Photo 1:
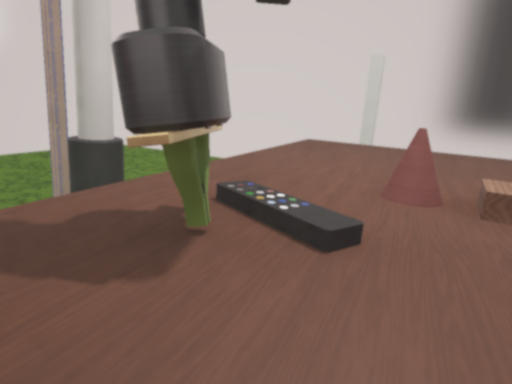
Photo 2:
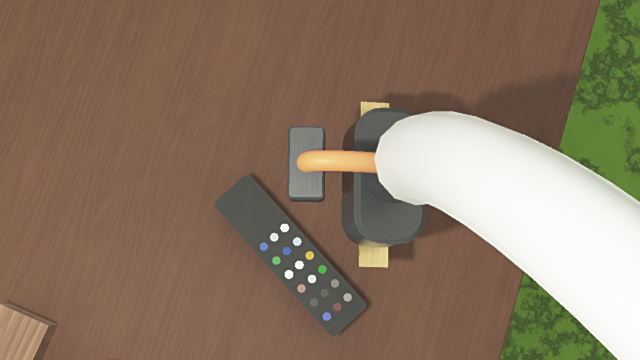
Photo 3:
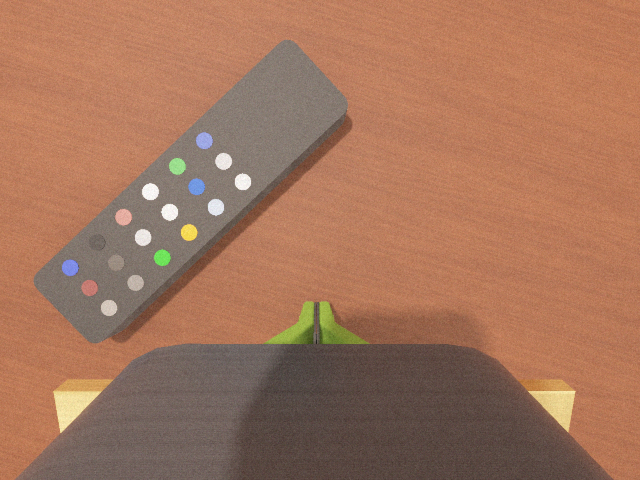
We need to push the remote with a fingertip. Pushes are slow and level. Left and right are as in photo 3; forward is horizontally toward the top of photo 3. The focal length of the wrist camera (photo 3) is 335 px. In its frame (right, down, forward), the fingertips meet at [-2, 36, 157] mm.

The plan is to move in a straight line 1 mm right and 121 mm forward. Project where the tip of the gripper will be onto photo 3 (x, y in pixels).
[318, 54]

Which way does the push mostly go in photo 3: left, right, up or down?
up

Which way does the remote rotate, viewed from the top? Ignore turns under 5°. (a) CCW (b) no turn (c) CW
a
